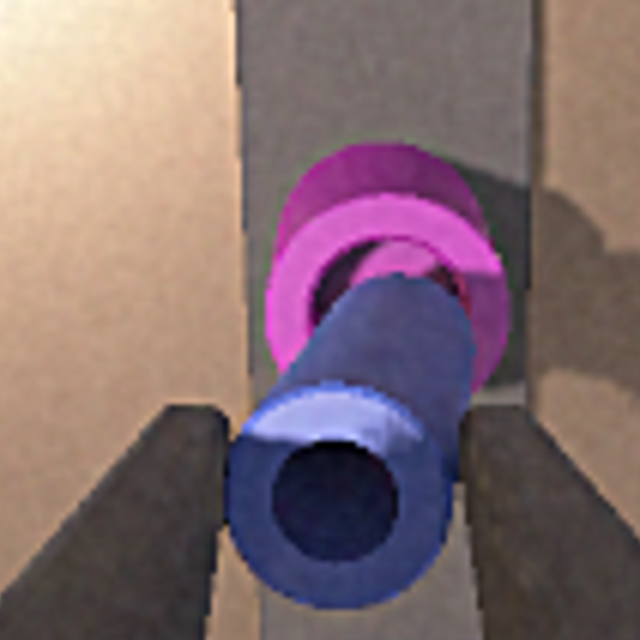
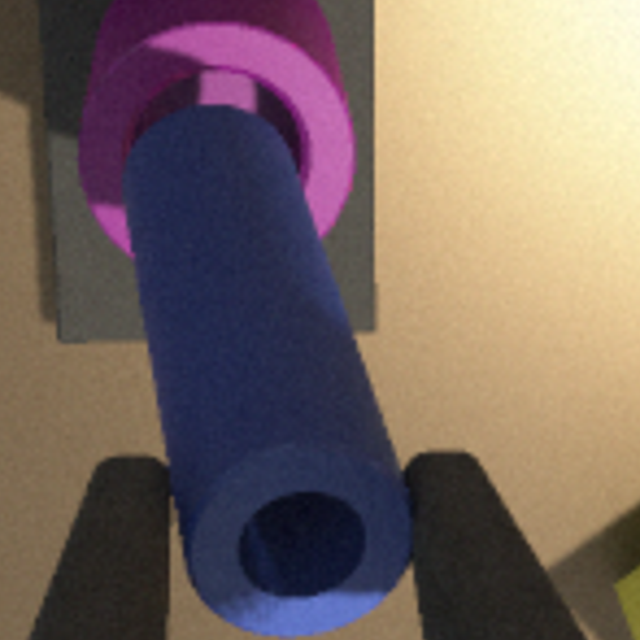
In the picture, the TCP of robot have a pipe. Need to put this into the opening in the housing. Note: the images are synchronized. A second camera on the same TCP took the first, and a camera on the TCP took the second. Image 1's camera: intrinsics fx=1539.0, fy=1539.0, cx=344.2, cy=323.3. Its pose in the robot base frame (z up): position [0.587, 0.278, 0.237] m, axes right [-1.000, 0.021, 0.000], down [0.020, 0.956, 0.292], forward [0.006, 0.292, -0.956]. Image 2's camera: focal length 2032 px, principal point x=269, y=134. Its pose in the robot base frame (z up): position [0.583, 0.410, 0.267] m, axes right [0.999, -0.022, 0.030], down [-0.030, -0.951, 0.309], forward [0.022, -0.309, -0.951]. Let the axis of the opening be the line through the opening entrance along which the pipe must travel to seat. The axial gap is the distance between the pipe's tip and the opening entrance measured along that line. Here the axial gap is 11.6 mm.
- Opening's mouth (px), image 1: x=387, y=315
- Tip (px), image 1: x=397, y=349
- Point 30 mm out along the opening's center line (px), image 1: x=395, y=393
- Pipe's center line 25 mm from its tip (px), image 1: x=379, y=393
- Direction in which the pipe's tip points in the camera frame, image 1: [0.11, -0.17, 0.98]
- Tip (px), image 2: x=208, y=183
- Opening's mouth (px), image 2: x=216, y=157
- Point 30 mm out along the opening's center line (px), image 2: x=218, y=251
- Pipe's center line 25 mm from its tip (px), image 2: x=237, y=295
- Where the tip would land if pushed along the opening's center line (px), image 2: x=208, y=149
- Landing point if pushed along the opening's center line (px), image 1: x=395, y=322

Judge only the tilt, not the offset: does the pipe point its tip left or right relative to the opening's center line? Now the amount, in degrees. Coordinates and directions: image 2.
6.4° left

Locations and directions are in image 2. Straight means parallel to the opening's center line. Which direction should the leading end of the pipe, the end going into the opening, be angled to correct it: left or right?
right

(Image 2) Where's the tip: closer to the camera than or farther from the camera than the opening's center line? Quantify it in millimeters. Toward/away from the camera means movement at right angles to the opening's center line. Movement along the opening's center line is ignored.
1 mm closer

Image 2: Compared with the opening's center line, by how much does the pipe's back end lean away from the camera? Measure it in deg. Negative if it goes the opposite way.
+7.2

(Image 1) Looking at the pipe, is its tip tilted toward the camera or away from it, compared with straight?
away

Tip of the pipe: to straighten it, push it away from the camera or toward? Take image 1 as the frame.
Toward
